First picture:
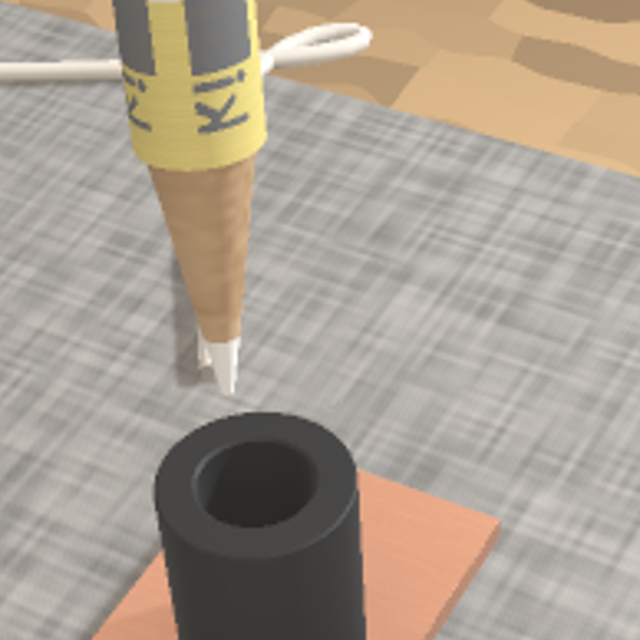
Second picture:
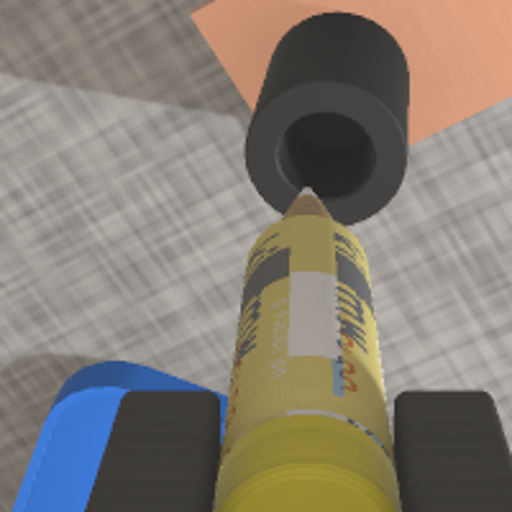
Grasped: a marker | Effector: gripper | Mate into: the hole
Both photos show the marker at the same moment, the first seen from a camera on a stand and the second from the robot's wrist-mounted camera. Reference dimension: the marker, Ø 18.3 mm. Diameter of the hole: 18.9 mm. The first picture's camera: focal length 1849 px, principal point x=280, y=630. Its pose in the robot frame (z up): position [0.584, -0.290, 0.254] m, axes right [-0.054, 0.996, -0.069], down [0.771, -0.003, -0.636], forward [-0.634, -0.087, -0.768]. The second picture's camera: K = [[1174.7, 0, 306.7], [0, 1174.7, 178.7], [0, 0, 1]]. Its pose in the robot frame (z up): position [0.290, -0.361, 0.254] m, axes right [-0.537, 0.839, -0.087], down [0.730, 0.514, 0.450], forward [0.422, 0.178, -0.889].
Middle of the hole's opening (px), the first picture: x=255, y=481
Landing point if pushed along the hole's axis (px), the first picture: x=238, y=479
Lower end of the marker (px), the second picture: x=307, y=192
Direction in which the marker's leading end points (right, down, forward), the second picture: [0.00, -0.29, 0.96]

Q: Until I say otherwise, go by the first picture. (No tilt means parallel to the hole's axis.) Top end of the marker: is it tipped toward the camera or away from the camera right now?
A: away

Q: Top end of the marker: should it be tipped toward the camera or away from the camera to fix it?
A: toward

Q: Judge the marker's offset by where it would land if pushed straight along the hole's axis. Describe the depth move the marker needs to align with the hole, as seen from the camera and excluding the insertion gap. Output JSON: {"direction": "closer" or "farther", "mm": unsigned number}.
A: {"direction": "closer", "mm": 1}
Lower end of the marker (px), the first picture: x=227, y=392
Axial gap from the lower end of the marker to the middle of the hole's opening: 19 mm
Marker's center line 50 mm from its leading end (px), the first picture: x=191, y=70
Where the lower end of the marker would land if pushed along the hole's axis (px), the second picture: x=315, y=148

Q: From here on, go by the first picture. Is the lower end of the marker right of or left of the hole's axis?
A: Left

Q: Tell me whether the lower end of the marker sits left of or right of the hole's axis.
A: Left
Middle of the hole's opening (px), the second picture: x=325, y=157
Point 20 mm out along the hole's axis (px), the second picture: x=317, y=204

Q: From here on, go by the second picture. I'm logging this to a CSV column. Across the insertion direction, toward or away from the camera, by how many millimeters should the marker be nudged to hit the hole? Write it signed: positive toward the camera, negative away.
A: -2

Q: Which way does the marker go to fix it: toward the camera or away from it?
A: Away from the camera, 2 mm.
